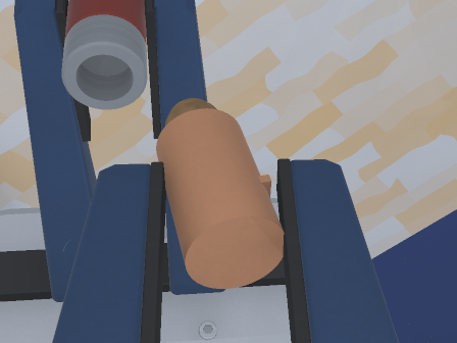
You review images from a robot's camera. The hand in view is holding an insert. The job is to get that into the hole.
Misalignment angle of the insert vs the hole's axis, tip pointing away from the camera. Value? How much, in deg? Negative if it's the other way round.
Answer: 1.2
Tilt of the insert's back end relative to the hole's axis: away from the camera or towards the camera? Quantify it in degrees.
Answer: 1.2° towards
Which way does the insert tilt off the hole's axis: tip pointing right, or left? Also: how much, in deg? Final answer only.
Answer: 8.6° left
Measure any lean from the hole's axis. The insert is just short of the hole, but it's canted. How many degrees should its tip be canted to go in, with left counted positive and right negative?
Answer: -8.6°
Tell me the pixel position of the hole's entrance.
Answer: (104, 78)
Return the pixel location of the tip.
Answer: (190, 115)
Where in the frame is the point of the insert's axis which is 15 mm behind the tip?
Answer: (214, 188)
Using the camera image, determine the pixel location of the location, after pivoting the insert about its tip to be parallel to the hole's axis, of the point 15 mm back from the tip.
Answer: (196, 191)
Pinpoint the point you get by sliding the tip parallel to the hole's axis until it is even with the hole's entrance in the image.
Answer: (187, 75)
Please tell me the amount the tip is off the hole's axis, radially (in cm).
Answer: 1.18
